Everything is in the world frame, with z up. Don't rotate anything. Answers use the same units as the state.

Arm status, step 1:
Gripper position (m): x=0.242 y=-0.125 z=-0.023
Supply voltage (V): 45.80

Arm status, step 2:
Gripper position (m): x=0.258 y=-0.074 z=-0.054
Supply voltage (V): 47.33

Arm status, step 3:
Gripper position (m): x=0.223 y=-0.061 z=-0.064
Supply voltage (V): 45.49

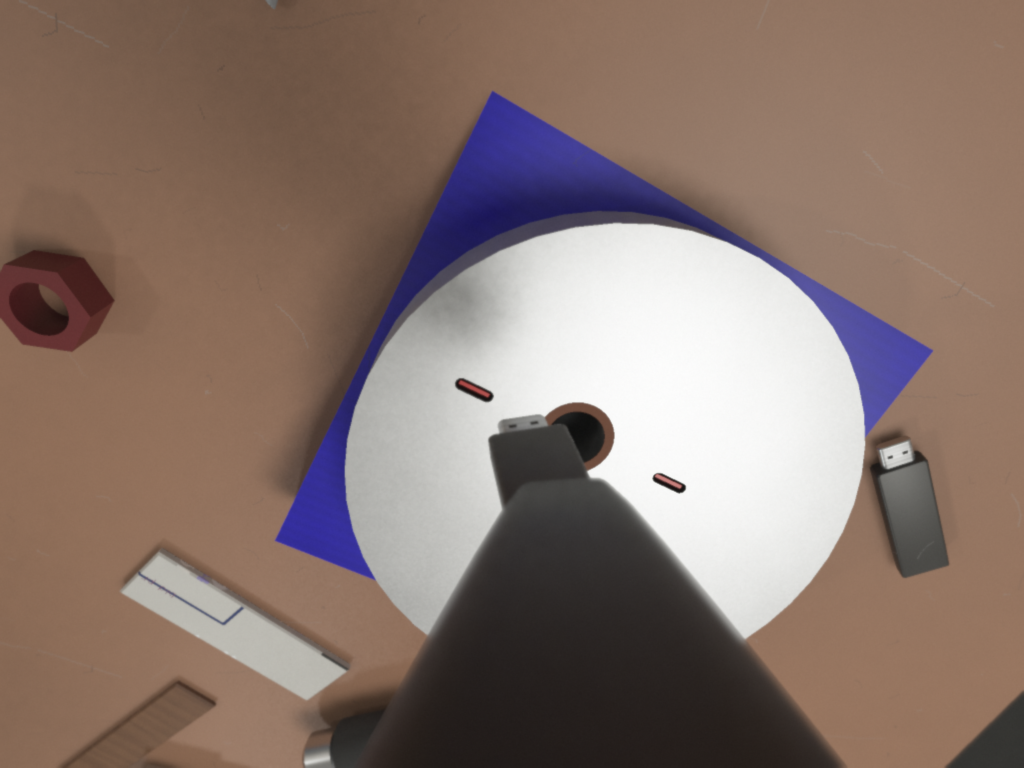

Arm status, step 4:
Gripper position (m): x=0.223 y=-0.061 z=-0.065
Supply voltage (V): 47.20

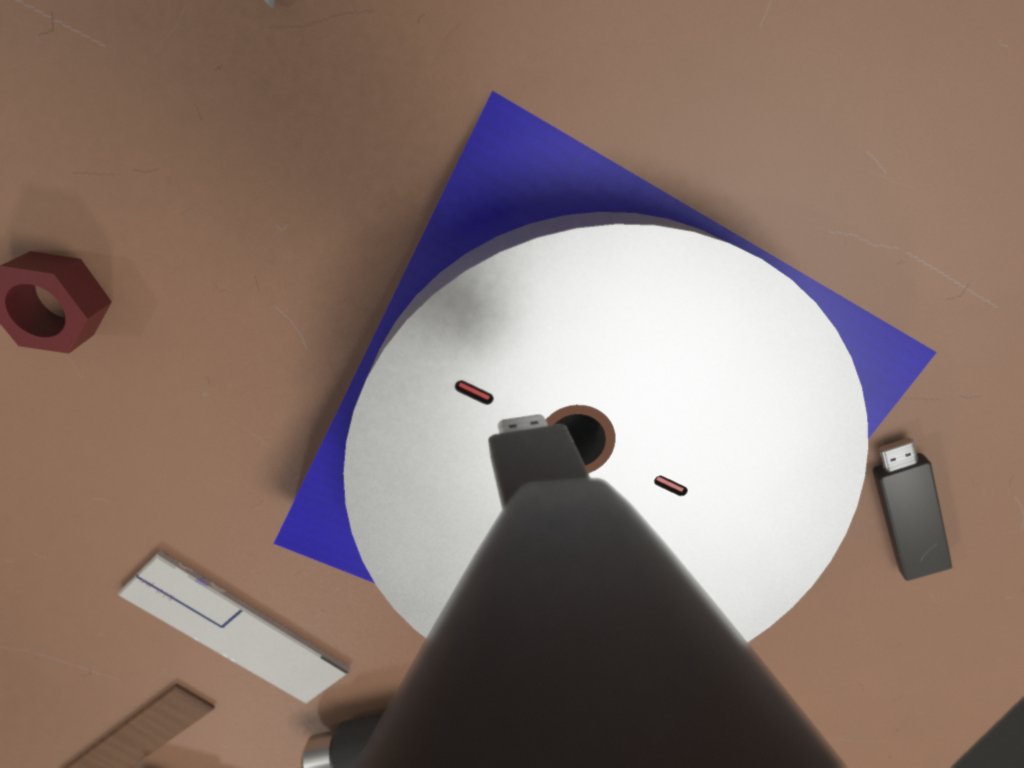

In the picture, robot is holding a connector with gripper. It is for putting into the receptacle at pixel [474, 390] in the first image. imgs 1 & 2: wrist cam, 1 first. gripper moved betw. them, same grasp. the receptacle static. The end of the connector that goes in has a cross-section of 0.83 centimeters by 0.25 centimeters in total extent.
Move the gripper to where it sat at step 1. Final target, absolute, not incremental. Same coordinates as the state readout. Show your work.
Now at x=0.223 y=-0.061 z=-0.065
Move by x=0.019 y=-0.064 z=0.042
x: 0.223 + 0.019 = 0.242
y: -0.061 - 0.064 = -0.125
z: -0.065 + 0.042 = -0.023
Final answer: x=0.242 y=-0.125 z=-0.023

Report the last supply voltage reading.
47.20 V

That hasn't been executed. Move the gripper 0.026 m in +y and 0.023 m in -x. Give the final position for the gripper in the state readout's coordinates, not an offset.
x=0.200 y=-0.035 z=-0.065
